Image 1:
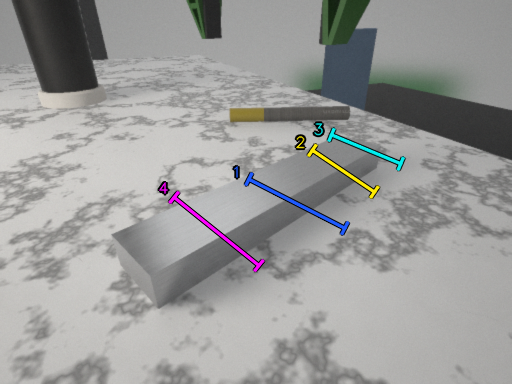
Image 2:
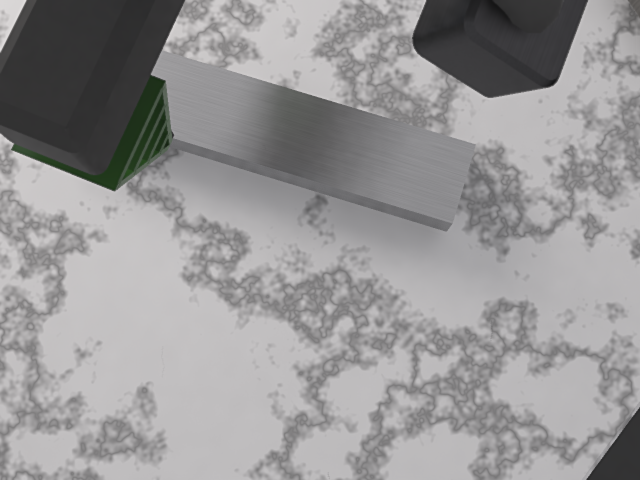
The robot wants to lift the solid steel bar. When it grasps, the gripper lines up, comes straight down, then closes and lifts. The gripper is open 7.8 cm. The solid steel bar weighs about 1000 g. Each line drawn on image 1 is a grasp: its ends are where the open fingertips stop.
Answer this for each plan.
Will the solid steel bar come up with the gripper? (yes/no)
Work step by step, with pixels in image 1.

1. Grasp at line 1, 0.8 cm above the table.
Open fingertips: (248, 179) and (344, 228)
Way in: clear.
The fingers overlap it by 1.1 cm from their tips.
Width at the pads: 3.7 cm
Once gripped, the pads press on it head-on.
Weight: about 1000 g
Center of mass: (279, 192), 0.1 cm horizontally from the middle of where it's gripped
The pads can hold that.
Answer: yes
